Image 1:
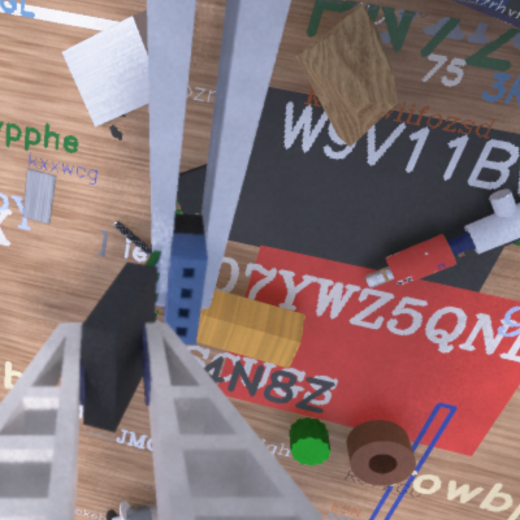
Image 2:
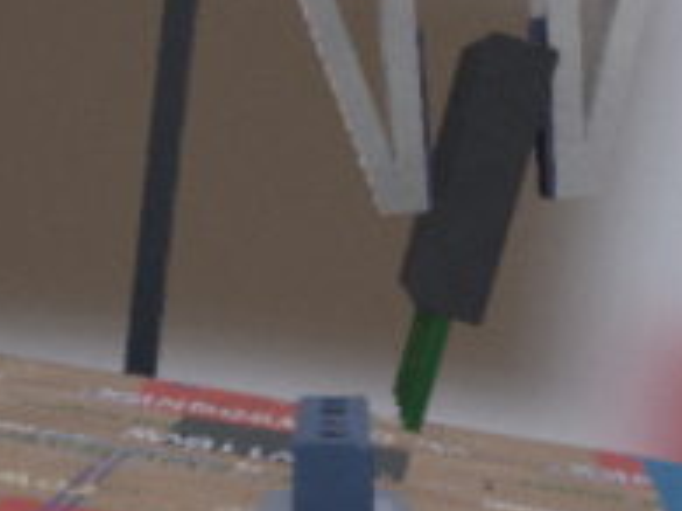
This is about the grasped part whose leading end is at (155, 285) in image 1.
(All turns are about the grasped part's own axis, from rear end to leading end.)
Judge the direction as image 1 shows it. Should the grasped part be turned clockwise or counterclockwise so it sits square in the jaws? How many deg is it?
0°
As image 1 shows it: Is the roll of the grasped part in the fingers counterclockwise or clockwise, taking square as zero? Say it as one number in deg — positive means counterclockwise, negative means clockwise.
0
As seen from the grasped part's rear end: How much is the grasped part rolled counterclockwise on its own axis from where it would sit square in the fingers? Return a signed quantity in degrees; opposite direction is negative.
0
